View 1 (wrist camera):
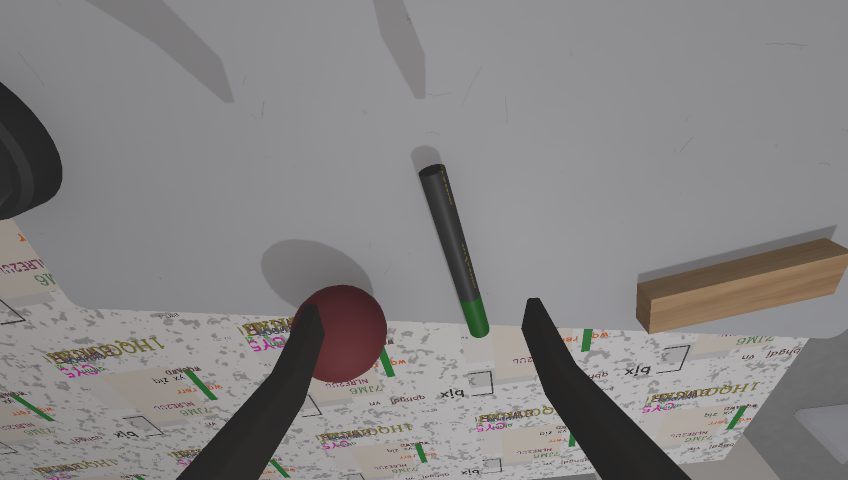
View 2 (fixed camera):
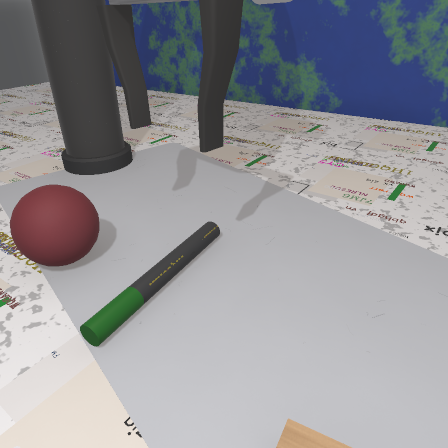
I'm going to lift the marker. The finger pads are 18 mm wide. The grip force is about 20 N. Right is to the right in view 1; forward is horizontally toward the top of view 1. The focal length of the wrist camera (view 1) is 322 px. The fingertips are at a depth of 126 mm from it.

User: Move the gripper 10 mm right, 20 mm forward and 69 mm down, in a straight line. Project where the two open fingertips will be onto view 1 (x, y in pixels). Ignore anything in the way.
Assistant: (365, 196) and (513, 192)

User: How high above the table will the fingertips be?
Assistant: 27 mm

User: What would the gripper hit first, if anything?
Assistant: Nothing

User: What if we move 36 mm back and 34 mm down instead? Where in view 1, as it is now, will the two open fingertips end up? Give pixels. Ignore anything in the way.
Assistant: (348, 320) and (494, 315)

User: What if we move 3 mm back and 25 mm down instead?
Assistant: (335, 284) and (507, 280)
